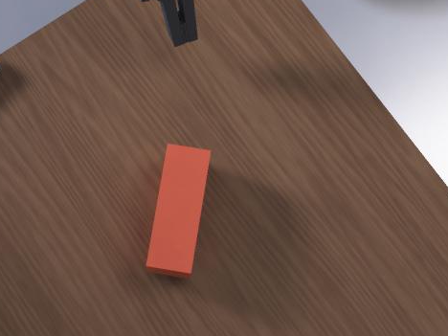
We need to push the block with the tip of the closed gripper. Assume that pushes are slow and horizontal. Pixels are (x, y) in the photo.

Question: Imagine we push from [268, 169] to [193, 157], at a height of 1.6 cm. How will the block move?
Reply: It slides, and turns counterclockwise by about 25° (seen from above).
